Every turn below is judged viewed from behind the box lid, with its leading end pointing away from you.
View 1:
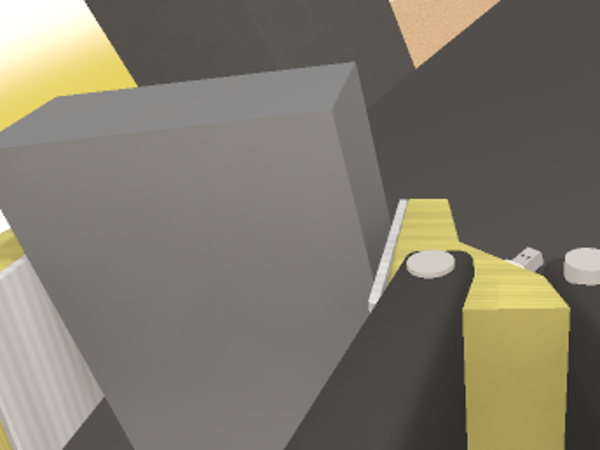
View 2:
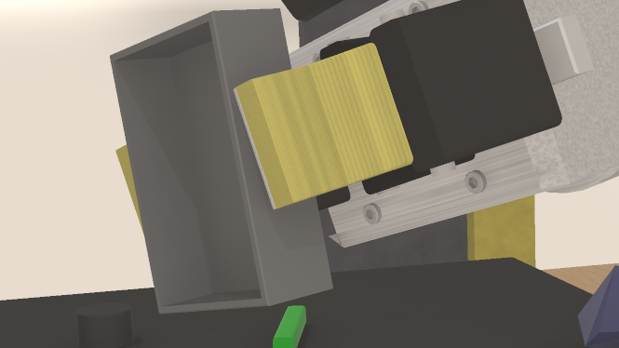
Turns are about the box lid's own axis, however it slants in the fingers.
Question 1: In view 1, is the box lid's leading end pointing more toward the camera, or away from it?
away

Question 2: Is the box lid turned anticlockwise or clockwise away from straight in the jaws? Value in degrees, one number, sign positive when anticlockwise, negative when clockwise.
6
